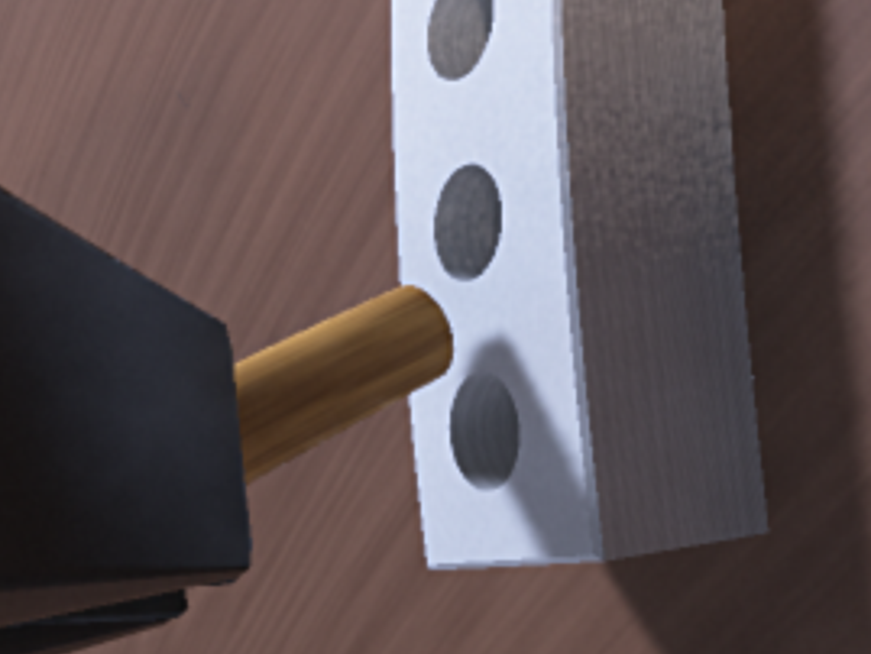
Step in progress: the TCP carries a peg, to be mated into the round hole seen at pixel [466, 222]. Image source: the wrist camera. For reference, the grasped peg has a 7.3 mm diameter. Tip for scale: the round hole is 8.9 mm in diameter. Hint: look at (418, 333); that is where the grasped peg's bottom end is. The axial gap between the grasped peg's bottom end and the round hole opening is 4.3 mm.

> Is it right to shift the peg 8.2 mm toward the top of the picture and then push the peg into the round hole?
Not yet. Swing the peg's back end 18° toward the top of the picture and 10° away from the viewer, pivoting on its tip. Then make that move, and push it straight in.
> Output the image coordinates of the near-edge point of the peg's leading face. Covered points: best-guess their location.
(452, 332)
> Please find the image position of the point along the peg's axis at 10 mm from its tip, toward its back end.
(319, 382)
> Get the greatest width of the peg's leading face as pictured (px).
100
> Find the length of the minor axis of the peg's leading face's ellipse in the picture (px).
64
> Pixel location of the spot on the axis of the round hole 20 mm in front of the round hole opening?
(231, 212)
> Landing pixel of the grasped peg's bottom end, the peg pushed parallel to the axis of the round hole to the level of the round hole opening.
(464, 332)
